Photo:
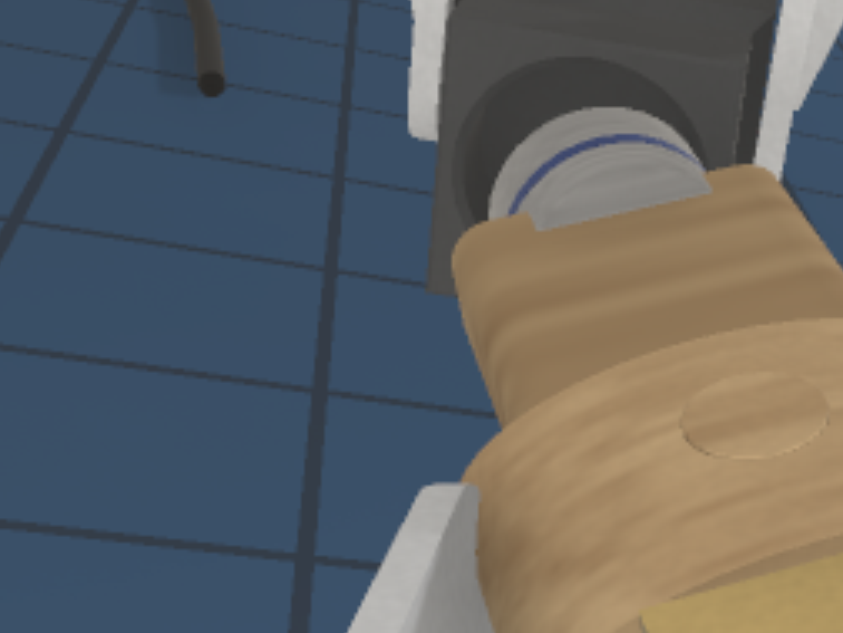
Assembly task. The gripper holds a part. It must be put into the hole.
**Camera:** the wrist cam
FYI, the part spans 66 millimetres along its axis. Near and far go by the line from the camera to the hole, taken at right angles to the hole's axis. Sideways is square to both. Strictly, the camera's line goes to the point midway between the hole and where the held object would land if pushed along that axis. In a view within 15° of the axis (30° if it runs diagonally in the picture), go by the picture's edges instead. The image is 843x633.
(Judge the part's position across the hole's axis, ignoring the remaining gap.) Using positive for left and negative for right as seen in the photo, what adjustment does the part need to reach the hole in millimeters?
+1.6 mm
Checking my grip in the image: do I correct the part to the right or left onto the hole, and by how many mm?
Left, 1.6 mm
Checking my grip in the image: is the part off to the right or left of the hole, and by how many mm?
Right, 1.6 mm
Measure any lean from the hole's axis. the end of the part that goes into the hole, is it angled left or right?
left
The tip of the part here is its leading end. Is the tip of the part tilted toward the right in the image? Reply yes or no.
no
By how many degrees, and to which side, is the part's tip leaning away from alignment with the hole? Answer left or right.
21.8 degrees, left
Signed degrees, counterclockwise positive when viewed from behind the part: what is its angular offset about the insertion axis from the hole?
+14.6
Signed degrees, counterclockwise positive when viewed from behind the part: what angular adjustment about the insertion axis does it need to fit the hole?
-14.6
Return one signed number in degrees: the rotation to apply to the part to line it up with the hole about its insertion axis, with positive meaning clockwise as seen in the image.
14.6
